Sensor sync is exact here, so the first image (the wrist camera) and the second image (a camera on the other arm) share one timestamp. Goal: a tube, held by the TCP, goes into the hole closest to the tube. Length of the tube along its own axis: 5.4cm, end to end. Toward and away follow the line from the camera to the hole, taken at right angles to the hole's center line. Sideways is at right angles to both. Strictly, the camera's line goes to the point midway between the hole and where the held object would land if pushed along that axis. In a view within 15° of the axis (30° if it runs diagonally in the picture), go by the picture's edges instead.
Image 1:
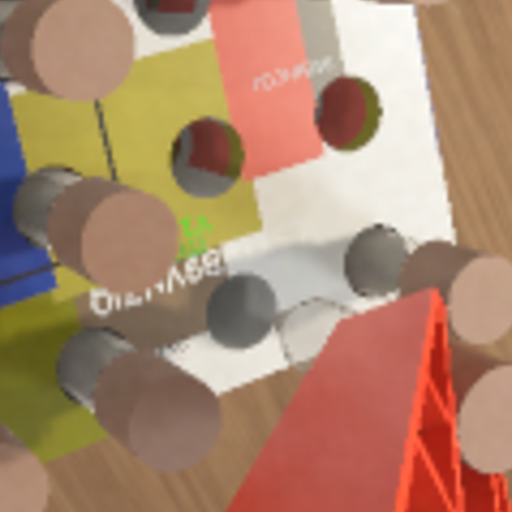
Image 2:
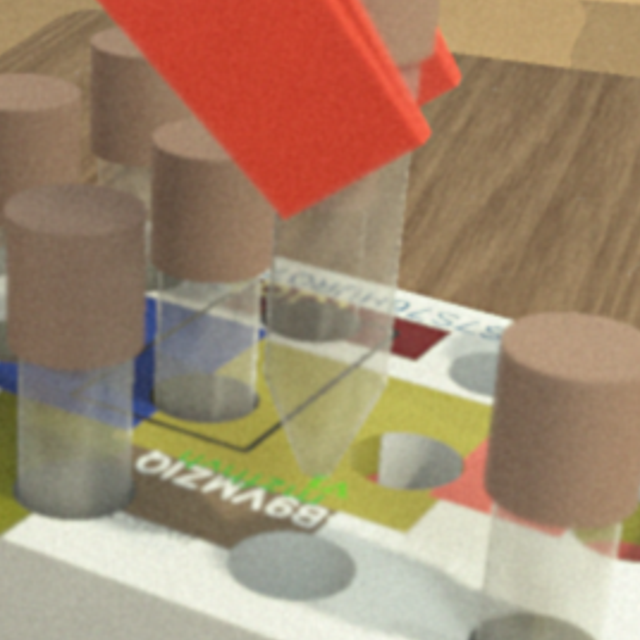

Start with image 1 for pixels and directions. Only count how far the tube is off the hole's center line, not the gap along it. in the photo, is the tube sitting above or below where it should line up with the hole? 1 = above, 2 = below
1
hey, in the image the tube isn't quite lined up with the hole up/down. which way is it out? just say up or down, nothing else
up
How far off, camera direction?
1 mm too far from the camera.
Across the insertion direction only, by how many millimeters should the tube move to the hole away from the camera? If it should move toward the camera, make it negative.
-1 mm
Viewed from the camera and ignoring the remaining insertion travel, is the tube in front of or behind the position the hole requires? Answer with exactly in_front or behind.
behind
